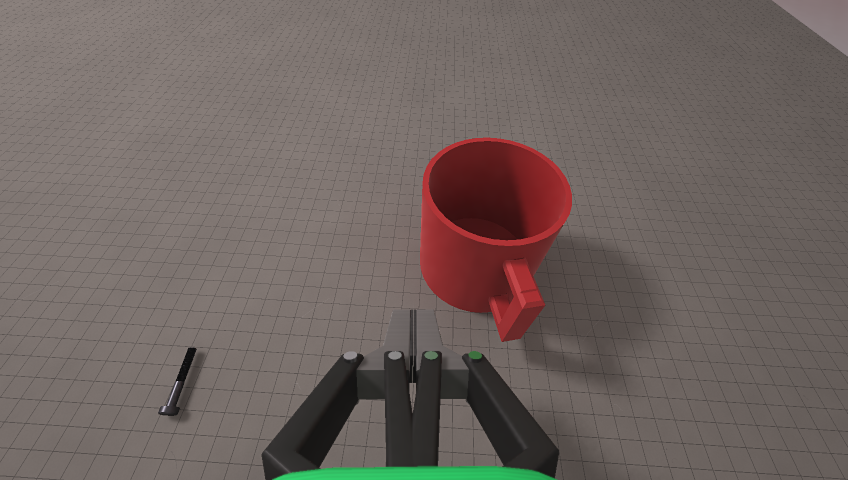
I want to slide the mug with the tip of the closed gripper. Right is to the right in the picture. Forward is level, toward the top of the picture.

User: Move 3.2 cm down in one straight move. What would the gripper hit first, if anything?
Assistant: Nothing

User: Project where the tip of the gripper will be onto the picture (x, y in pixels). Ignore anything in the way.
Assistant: (413, 344)
